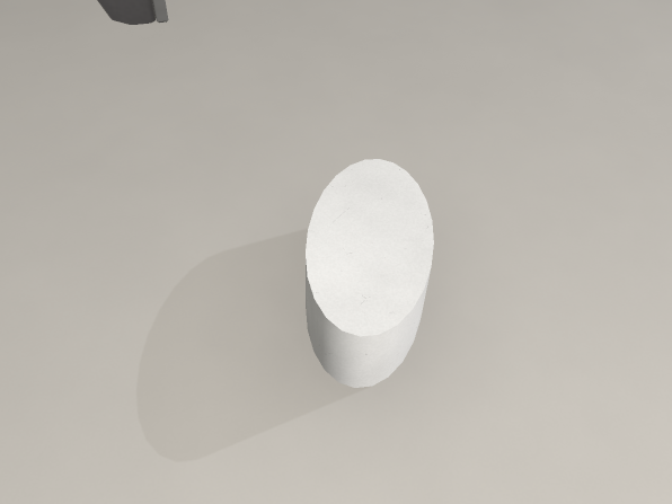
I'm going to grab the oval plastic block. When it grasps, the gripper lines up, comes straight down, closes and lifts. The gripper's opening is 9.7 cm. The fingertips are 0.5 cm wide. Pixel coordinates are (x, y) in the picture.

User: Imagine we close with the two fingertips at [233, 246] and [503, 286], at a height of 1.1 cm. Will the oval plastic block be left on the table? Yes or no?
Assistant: No
